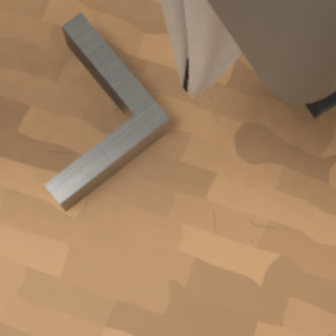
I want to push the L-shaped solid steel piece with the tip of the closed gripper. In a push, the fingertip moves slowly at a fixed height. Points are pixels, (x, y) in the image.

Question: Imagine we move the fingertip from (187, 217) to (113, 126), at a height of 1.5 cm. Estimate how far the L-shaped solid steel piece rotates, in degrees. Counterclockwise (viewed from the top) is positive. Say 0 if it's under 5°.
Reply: 0
